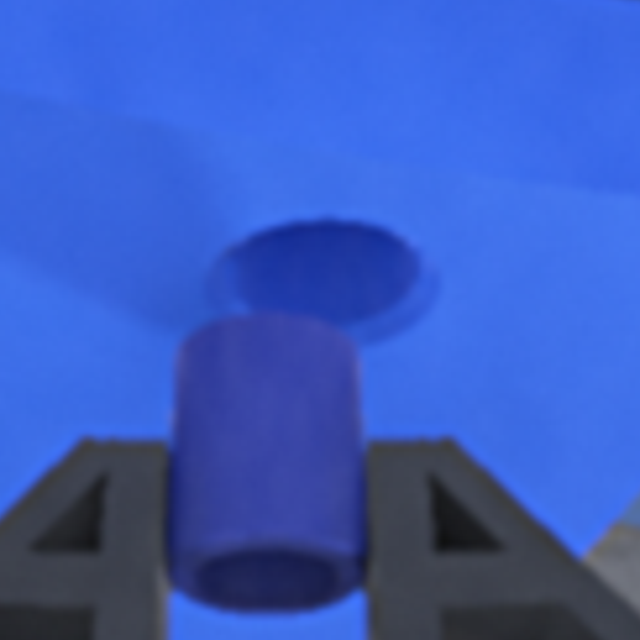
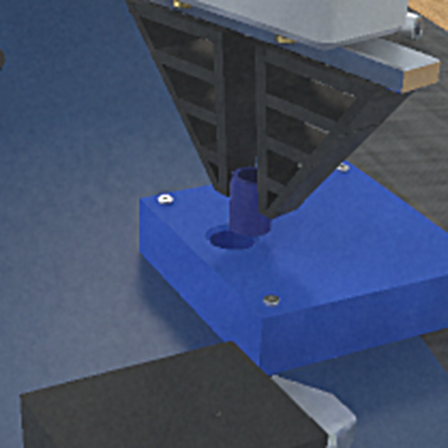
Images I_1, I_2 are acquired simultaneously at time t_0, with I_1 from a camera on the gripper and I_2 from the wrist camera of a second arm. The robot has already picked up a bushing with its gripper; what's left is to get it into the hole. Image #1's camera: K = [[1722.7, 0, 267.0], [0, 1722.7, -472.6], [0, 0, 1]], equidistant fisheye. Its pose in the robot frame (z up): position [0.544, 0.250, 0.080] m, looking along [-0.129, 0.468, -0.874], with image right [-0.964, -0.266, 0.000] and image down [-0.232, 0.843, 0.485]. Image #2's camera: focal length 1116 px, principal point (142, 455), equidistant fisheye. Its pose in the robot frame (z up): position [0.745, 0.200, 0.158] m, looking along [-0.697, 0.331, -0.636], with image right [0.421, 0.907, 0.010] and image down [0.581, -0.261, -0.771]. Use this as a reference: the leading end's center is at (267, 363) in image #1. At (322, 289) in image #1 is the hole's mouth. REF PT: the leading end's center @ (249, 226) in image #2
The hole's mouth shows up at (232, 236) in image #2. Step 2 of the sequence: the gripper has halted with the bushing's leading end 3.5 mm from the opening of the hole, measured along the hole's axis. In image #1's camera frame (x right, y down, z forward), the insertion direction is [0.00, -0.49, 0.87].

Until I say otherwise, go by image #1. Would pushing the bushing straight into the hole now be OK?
No. Shift the bushing 0.0034 m right and 0.0030 m to the near side. Then push it straight in.
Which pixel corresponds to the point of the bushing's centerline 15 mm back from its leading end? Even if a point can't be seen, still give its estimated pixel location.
(267, 578)
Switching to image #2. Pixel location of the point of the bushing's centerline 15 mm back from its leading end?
(253, 175)
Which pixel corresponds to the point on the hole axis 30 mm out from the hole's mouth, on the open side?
(238, 133)
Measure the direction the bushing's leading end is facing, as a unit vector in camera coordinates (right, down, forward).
[-0.01, 0.77, 0.64]
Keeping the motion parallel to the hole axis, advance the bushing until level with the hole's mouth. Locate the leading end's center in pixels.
(249, 238)
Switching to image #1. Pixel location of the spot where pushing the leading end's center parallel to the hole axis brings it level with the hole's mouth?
(267, 317)
